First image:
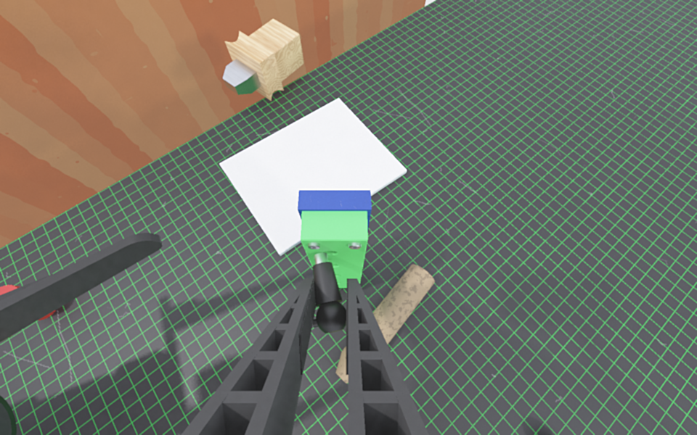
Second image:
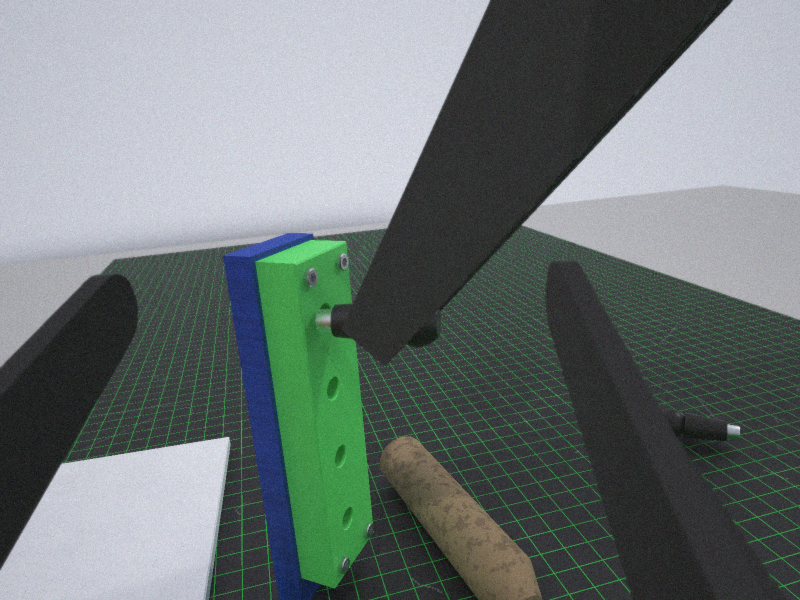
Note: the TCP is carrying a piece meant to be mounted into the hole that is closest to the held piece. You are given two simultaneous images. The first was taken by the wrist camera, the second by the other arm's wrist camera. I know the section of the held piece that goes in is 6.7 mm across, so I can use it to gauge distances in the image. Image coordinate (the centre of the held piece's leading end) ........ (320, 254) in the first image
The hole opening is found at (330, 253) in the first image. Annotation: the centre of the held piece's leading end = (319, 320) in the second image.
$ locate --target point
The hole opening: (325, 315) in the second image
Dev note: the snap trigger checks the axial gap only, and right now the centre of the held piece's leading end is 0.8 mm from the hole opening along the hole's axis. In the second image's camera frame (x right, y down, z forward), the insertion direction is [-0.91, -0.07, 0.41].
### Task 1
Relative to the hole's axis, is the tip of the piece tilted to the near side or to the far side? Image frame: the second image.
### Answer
Near side
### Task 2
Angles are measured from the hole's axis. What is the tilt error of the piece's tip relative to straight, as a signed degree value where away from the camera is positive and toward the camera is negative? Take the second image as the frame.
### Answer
-11°
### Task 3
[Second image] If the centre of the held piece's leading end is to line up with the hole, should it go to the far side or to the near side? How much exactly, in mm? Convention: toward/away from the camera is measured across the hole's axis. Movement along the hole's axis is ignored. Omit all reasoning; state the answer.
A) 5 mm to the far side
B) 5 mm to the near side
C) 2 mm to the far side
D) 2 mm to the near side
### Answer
A
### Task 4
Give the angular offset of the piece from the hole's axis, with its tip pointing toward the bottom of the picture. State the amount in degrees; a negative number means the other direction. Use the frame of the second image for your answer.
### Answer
4
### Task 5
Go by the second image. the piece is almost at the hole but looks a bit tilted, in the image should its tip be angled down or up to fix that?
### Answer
its tip should be angled up.
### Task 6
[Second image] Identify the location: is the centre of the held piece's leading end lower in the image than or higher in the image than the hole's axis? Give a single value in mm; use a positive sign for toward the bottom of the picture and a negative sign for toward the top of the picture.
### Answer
2
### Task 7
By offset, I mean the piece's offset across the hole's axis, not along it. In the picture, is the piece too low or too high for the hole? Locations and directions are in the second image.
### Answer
It's too low in the picture.
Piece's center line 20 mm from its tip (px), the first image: (327, 295)
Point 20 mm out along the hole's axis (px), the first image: (329, 294)
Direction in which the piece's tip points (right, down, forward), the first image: [-0.21, -0.90, 0.39]
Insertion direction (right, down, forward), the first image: [0.00, -0.92, 0.40]
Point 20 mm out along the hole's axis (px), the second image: (383, 320)
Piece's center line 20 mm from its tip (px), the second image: (383, 321)
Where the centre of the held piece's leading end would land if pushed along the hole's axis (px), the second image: (316, 320)
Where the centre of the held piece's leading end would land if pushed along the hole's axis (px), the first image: (320, 253)
